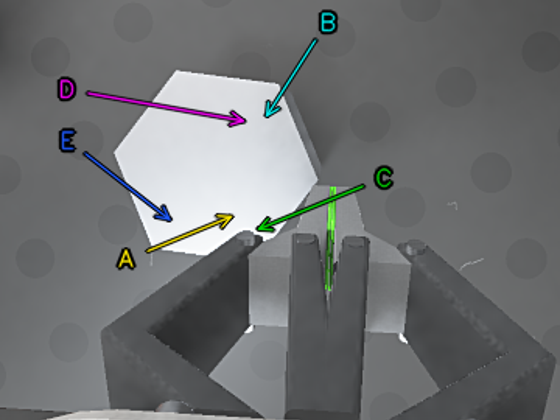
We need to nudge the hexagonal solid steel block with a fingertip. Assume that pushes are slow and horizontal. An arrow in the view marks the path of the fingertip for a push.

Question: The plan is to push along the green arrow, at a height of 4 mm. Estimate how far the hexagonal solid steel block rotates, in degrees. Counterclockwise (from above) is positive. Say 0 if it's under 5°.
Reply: -24
